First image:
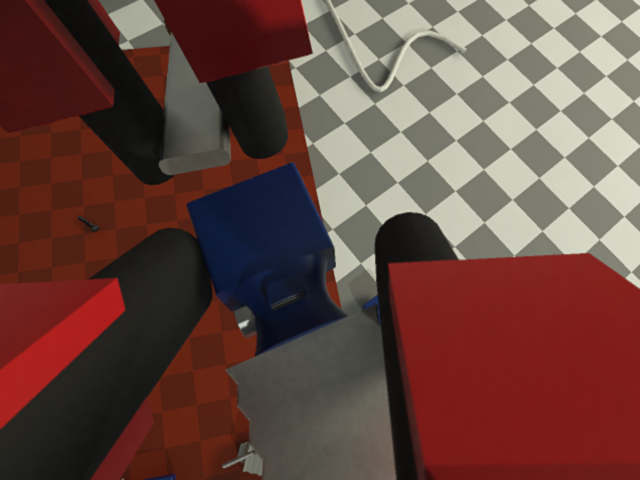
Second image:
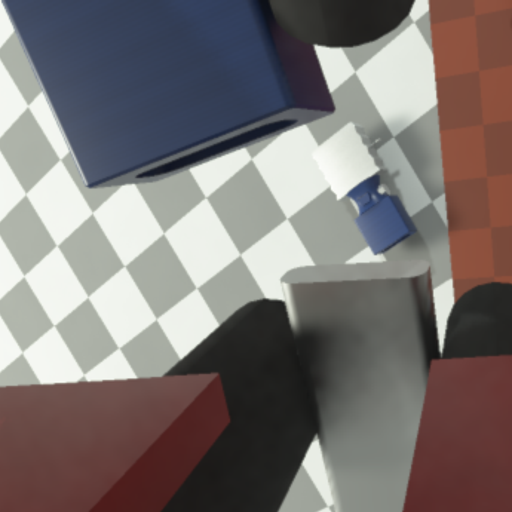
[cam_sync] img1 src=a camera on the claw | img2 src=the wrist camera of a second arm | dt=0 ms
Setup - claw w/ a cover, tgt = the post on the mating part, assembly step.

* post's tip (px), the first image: (195, 162)
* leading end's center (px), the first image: (246, 196)
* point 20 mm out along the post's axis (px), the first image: (193, 232)
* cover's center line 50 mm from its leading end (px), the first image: (345, 440)
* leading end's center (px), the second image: (216, 149)
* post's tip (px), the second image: (354, 271)
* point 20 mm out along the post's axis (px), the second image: (317, 66)
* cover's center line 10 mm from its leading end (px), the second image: (174, 43)
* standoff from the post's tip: 13.7 mm
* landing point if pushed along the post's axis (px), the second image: (250, 279)
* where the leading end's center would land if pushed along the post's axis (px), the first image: (243, 150)
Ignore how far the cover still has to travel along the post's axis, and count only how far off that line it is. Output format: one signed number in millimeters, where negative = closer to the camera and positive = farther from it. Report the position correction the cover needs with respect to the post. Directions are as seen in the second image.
-3.6
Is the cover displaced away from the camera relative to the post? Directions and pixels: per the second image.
Yes
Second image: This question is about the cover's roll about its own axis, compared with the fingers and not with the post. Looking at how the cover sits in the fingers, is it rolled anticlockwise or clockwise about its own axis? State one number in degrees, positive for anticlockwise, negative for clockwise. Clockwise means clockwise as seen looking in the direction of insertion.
-4
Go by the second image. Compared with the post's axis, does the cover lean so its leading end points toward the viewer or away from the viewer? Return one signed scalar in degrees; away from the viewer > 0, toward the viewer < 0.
-15
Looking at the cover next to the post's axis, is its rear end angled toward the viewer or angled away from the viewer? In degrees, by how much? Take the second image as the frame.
away, 15°
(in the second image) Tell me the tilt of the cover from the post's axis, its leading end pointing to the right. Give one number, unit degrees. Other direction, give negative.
8
